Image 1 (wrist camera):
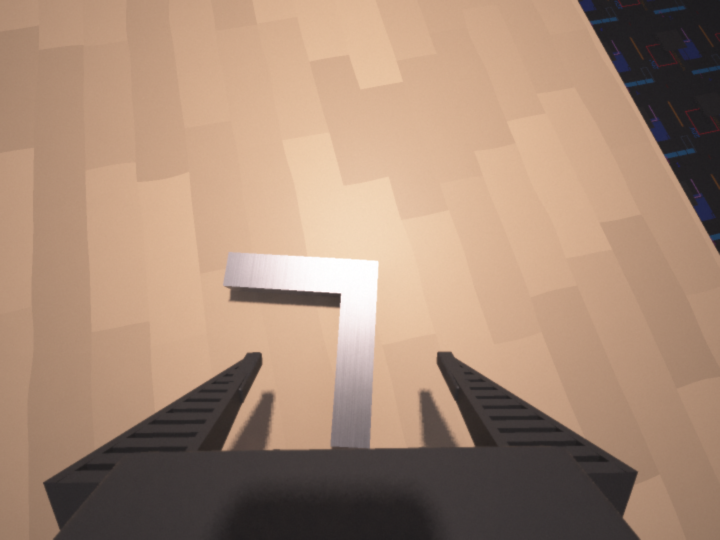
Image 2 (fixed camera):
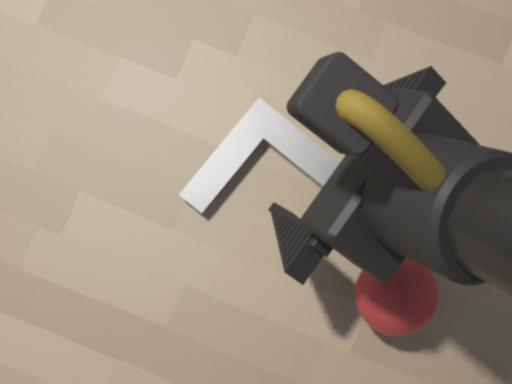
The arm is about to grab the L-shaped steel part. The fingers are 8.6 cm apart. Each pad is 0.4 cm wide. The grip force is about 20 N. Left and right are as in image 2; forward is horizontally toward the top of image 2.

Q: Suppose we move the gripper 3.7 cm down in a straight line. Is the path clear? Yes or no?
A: Yes
